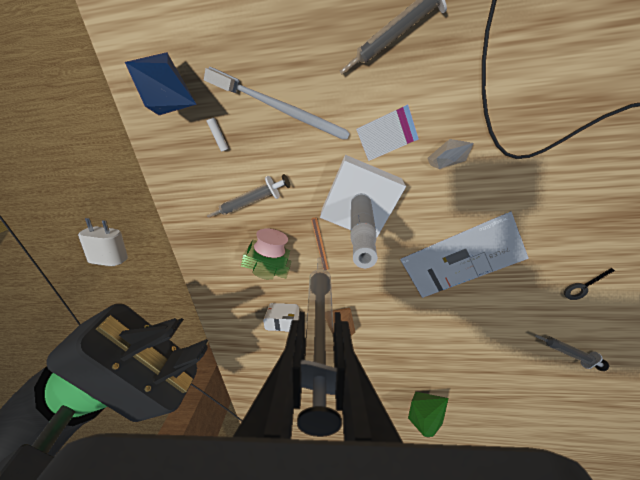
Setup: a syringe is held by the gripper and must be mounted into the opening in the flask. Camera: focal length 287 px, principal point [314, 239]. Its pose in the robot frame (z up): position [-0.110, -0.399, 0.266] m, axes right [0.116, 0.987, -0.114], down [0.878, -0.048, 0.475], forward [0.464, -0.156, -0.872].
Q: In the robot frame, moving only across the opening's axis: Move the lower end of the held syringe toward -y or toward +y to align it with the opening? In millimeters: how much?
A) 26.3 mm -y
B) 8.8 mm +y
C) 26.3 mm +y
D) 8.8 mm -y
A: C
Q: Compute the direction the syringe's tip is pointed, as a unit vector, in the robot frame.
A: [-0.01, -0.09, -1.00]
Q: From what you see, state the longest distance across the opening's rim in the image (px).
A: 13 px
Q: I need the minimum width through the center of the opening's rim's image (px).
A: 11 px
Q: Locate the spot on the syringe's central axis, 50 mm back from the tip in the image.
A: [319, 320]
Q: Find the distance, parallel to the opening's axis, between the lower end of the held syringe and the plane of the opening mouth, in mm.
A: 5.6 mm
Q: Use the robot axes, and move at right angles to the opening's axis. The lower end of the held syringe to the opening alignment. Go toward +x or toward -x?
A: +x
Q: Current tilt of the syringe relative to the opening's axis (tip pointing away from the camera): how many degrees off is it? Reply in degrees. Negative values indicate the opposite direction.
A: 0
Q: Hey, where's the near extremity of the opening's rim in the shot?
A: [365, 252]
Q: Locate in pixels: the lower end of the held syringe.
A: [320, 259]
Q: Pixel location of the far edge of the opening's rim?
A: [364, 263]
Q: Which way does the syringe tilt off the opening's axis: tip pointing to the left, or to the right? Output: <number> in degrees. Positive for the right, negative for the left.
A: -5
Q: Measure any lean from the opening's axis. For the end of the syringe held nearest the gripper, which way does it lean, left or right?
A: right
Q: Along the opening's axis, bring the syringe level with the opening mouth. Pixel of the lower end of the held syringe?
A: [321, 254]
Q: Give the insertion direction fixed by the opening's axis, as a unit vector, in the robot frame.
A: [0.00, 0.00, -1.00]
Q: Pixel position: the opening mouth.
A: [365, 258]
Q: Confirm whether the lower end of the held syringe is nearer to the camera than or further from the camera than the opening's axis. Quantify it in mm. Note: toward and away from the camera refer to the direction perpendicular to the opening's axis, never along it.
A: Nearer, 1.0 mm
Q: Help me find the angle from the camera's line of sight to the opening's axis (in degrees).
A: 32°
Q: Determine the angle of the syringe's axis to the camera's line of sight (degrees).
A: 33°
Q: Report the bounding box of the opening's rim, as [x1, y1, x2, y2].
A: [358, 252, 371, 263]
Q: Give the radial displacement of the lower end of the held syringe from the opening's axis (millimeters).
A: 26.7 mm
